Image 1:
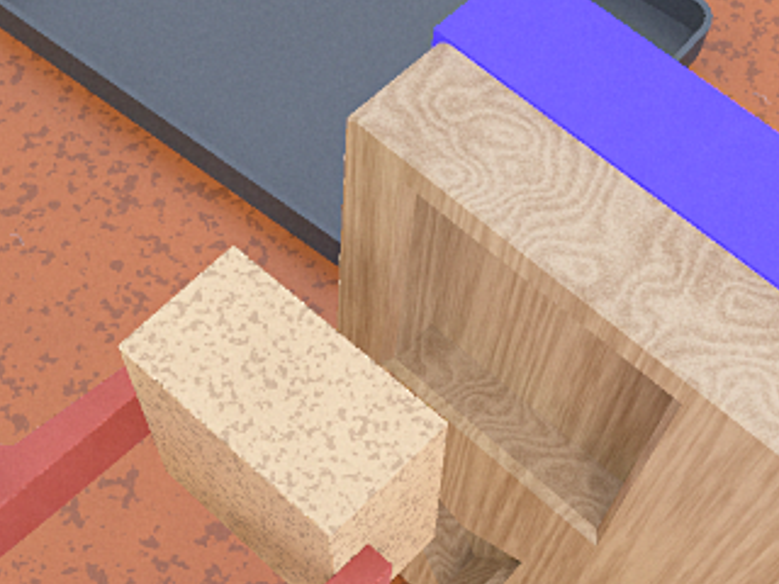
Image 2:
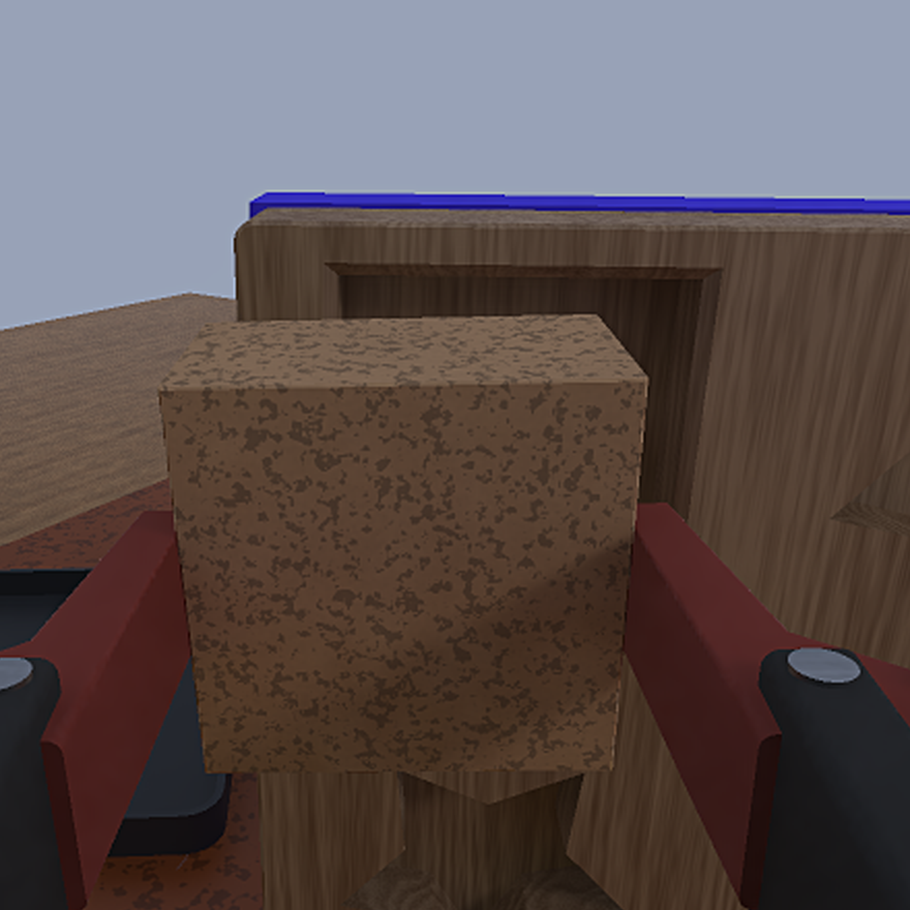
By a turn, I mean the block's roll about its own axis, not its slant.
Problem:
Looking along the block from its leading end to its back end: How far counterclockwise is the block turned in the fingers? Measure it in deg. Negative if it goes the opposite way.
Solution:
0
